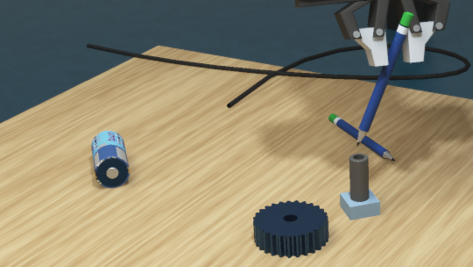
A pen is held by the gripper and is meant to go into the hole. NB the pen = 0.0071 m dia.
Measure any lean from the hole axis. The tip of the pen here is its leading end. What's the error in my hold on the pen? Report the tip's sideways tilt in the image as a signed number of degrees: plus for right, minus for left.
-21°
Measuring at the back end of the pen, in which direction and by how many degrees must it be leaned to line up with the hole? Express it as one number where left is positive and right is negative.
+21°
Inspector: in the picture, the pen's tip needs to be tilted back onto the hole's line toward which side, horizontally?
Right
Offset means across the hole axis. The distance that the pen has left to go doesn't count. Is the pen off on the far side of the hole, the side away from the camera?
Yes
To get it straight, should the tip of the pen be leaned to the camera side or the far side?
Lean it 4° to the far side.
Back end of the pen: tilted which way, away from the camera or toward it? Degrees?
Away from the camera, 4°
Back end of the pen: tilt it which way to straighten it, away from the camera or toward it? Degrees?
Toward the camera, 4°
